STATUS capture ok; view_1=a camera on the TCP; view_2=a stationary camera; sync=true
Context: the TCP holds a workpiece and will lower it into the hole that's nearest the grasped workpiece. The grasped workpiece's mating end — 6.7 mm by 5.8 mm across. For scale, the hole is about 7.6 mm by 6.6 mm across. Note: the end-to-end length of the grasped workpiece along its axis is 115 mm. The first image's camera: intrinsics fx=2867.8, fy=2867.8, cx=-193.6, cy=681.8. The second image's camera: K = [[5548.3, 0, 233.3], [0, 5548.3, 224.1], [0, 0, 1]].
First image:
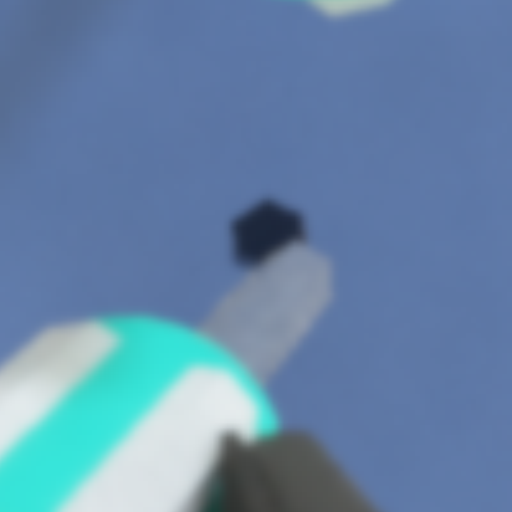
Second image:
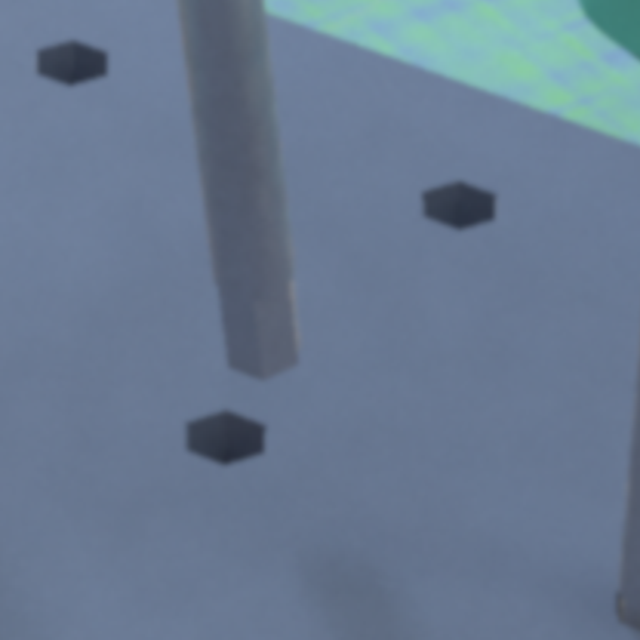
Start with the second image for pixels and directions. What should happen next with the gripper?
Tilt the workpiece's rear end 6.3 deg right and 11.0 deg farther from the camera, pivoting on its tip. Move the workpiece 2.9 mm left and 0.7 mm closer to the camera. Then push it straight in.
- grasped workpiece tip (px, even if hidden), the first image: [298, 279]
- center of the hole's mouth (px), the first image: [269, 239]
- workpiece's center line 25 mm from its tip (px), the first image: [245, 339]
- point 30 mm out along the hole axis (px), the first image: [286, 302]
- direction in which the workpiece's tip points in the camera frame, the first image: [0.32, -0.32, 0.89]
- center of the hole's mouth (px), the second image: [225, 437]
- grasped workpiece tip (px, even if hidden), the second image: [264, 354]
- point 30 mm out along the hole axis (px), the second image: [235, 141]
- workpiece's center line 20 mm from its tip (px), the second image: [243, 186]
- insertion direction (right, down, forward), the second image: [-0.03, 0.81, 0.58]
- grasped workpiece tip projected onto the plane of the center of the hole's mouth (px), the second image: [261, 434]
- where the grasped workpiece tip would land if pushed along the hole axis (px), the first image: [293, 262]
